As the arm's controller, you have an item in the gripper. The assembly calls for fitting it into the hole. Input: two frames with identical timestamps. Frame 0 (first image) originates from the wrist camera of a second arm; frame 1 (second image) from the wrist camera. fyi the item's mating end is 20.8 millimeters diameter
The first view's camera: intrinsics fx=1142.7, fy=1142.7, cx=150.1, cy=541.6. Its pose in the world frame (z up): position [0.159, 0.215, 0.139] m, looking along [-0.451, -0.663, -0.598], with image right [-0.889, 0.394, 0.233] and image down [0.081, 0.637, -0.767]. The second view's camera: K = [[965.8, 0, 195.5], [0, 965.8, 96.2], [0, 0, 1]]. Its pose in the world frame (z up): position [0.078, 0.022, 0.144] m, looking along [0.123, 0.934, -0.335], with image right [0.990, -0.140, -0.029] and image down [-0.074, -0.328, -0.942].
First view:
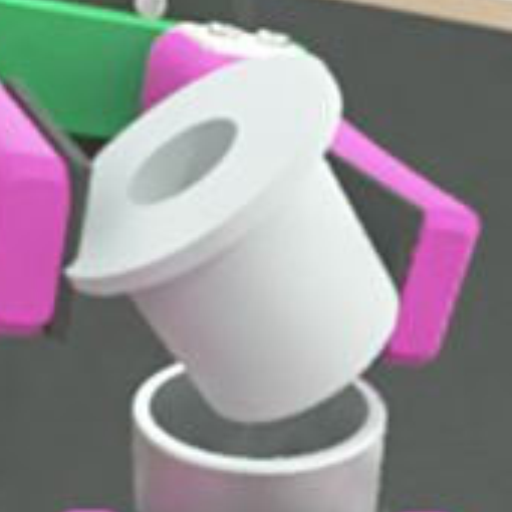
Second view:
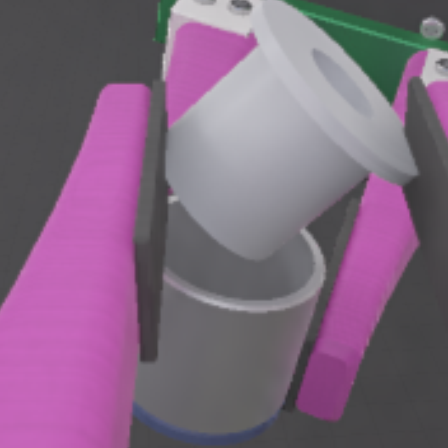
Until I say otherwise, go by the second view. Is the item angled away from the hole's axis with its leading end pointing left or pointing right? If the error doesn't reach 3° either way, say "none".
Left

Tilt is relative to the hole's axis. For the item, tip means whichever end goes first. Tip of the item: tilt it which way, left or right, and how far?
32° to the right

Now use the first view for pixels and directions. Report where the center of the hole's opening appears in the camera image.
[257, 404]

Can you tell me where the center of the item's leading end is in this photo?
[297, 342]

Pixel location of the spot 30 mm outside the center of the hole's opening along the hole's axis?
[269, 93]

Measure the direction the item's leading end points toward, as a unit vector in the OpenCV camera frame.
[0.53, 0.60, 0.60]

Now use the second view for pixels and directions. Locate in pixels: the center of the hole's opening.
[232, 244]

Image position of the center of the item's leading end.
[216, 193]

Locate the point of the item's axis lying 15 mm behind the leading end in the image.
[300, 120]

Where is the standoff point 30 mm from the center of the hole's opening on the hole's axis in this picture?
[286, 40]

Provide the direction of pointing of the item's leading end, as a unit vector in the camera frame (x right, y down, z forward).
[-0.69, 0.64, 0.33]

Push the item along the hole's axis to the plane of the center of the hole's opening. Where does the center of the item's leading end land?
[205, 235]

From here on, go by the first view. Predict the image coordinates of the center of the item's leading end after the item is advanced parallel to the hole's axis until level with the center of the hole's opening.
[293, 403]

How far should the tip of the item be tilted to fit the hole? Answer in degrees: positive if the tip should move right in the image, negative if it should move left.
-30°

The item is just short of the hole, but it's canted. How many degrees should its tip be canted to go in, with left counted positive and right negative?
+30°
